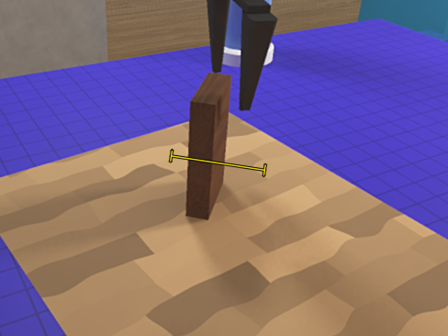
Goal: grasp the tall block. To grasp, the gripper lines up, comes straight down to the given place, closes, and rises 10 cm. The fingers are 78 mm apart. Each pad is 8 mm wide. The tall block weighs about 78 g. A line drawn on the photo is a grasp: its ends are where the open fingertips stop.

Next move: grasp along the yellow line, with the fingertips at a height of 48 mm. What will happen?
It's held firmly, and lifts cleanly.
